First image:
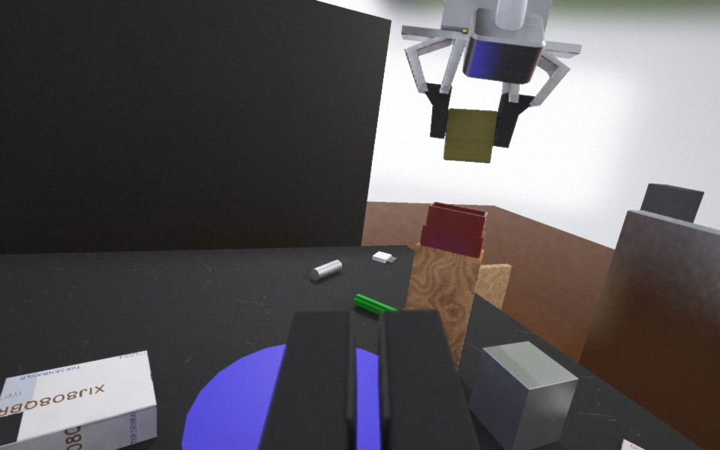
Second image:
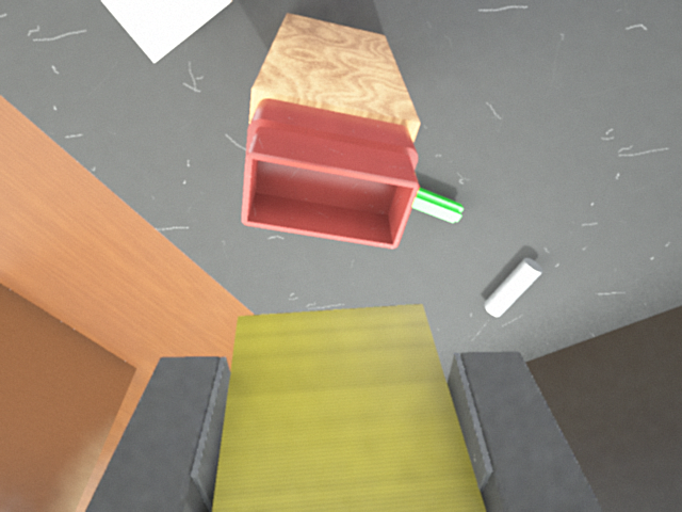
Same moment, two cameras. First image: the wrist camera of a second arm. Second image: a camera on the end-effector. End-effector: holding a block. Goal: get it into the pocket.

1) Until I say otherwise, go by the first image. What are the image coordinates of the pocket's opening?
x=458, y=208
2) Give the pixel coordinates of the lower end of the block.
x=465, y=161
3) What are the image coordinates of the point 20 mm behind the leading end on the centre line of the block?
x=469, y=134
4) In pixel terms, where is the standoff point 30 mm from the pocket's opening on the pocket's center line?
x=466, y=170
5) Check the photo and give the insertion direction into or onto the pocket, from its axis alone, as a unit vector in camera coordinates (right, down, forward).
[-0.13, 0.96, 0.26]
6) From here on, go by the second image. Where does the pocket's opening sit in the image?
x=328, y=205
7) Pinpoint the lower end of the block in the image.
x=331, y=328
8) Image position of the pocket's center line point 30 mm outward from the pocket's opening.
x=326, y=286
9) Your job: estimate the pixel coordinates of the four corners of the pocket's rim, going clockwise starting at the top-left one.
x=252, y=158, x=413, y=188, x=393, y=245, x=246, y=221
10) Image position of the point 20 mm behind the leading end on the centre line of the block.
x=339, y=425
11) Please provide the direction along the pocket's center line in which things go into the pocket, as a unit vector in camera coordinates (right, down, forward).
[-0.01, -0.63, 0.78]
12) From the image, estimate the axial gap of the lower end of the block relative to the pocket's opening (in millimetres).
35.8
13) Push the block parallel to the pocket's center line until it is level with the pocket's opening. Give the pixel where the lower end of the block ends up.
x=332, y=225
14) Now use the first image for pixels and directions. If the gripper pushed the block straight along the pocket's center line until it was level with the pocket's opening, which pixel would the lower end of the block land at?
x=456, y=206
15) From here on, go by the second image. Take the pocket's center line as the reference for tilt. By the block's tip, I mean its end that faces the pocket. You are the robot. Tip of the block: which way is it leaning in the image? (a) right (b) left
b
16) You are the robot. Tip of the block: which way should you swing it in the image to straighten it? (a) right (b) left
a
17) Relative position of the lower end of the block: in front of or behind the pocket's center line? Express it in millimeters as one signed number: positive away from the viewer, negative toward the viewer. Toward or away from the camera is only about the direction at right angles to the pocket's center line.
6.1
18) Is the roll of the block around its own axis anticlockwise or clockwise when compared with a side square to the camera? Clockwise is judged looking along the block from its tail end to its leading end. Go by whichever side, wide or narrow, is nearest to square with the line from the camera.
Clockwise
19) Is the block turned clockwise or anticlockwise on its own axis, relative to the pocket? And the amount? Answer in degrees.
12° anticlockwise
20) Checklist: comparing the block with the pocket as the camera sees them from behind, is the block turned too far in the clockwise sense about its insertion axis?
No
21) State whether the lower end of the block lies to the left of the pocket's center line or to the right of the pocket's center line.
Right
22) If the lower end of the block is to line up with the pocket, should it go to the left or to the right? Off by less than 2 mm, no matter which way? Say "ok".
ok
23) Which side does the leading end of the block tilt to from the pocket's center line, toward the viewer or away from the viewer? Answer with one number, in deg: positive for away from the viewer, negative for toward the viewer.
-2
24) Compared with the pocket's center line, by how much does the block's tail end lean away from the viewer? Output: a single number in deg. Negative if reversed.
2
